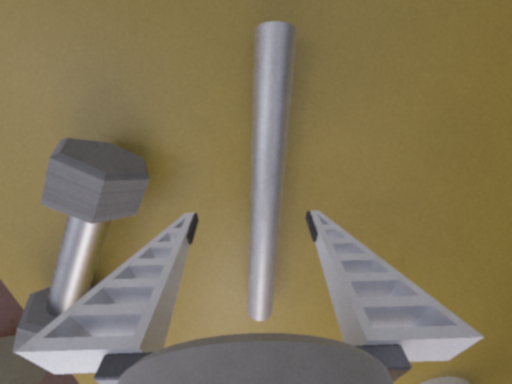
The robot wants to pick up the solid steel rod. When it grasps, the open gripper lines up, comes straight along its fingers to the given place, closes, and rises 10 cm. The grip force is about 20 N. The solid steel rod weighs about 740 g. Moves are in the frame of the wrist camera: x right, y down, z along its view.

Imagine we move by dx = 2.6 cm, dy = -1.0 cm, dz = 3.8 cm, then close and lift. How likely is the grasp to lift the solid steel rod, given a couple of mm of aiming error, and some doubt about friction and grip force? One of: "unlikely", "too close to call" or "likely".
likely

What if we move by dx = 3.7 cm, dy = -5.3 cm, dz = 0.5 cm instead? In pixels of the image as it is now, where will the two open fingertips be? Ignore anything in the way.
(261, 126) and (364, 125)

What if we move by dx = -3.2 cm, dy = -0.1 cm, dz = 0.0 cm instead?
(142, 214) and (250, 212)
